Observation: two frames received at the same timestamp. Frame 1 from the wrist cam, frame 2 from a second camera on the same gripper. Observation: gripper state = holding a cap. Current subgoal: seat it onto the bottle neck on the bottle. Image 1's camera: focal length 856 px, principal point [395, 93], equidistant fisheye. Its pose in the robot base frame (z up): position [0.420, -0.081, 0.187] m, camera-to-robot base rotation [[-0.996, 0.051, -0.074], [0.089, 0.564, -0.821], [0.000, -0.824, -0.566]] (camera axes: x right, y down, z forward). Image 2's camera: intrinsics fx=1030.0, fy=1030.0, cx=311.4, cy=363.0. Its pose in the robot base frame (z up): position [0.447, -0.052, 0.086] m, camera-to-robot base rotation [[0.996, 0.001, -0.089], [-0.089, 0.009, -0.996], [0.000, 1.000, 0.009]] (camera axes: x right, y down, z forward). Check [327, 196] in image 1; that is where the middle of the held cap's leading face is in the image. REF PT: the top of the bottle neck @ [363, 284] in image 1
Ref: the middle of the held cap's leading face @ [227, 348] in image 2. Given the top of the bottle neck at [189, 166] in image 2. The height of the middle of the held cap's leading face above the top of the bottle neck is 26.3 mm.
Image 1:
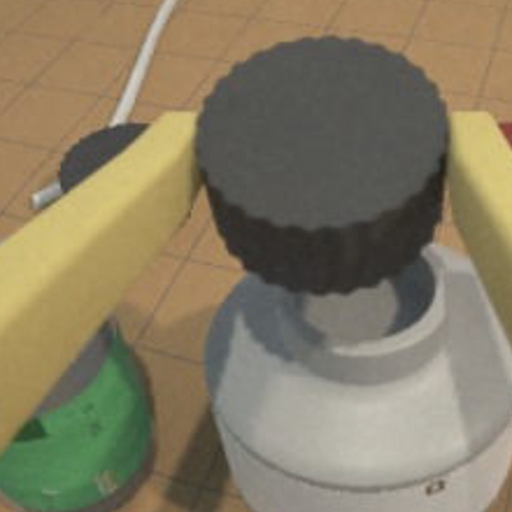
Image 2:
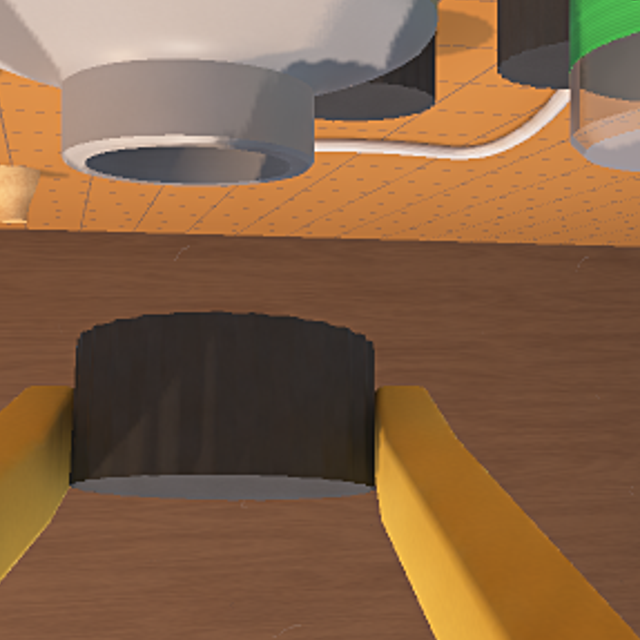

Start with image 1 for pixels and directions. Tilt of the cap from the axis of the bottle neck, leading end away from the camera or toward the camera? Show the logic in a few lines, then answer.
If it were straight, the cap would be seen about 49° from end-on
It's seen about 37° from end-on
Its rear end leans 49 - 37 = 12° toward the camera, so its leading end points away from the camera
So: away

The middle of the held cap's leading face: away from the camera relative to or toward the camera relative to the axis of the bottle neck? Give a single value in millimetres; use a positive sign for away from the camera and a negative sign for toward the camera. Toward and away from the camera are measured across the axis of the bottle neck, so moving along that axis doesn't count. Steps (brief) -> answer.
Image 1: leading end at [327, 196], bottle neck at [363, 284]
Image 2: leading end at [227, 348], bottle neck at [189, 166]
Let g be the gap along the axis, d the offset away from image 1's camera, and s the offset to the right in image 1
s ≈ -5.9 mm
In image 1 it looks 16.2 mm out along the axis: 0.68 g + 0.73 d + 0.02 s = 16.2
In image 2 it looks 25.3 mm out along the axis: 0.98 g + 0.17 d + 0.03 s = 25.3
Solving: g = 26.4 mm, d = -2.2 mm
So: -2.2

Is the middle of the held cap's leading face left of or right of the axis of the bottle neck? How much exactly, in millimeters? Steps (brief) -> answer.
Leading end at [327, 196], bottle neck at [363, 284]
Gap along the axis ≈ 26.3 mm
Pushed straight on, it lands at [334, 293]
Its miss has a component of 29.1 px left
Scale that way ≈ 4.95 px/mm
Offset = 29.1 / 4.95 = 5.9 mm
So: left, 5.9 mm

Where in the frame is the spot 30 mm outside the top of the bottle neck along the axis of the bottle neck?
[359, 171]

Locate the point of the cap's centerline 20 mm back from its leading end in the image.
[321, 123]

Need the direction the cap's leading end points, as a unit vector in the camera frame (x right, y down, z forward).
[-0.01, 0.69, 0.73]

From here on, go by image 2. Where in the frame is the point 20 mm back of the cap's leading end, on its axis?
[224, 489]

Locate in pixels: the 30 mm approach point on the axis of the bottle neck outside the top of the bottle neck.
[189, 373]

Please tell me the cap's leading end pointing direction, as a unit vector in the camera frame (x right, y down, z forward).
[0.01, -0.98, 0.20]

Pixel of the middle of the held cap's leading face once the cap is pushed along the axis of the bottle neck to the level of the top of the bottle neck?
[227, 163]
